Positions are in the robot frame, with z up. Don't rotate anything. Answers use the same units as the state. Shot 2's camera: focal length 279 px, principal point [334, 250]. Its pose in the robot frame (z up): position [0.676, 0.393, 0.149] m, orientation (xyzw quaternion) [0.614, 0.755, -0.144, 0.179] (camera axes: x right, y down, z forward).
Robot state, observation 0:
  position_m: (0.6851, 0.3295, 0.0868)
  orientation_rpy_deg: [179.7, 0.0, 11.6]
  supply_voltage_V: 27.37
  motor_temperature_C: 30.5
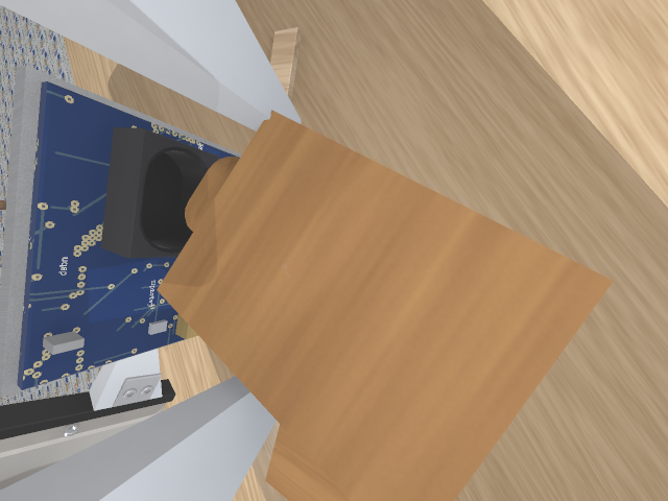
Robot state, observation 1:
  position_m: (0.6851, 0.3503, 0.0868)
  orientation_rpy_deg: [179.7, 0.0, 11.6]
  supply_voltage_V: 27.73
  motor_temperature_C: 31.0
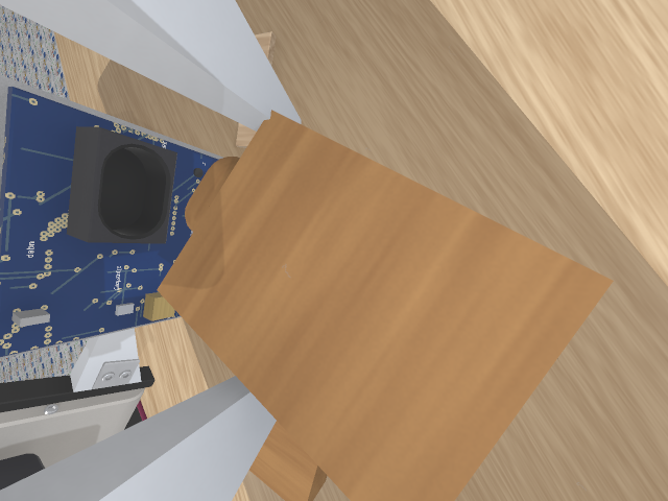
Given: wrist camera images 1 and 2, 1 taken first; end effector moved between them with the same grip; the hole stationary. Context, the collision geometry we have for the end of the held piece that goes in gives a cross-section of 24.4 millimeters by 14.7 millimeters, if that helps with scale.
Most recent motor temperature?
31.0 C
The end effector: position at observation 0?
(0.6851, 0.3295, 0.0868)
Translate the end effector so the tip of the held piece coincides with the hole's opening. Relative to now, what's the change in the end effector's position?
(0.0039, -0.0308, 0.0043)
